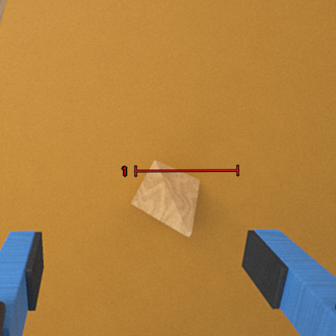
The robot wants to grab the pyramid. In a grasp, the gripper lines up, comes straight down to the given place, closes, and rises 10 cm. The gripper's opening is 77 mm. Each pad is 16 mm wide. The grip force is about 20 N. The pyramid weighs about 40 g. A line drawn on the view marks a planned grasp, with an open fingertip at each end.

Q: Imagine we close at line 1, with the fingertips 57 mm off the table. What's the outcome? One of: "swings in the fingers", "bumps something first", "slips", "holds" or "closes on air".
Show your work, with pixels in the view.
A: Open fingertips: (135, 171) and (237, 170)
Way in: clear.
Between the pads: nothing. They close 22 mm to the side of it.
Answer: closes on air
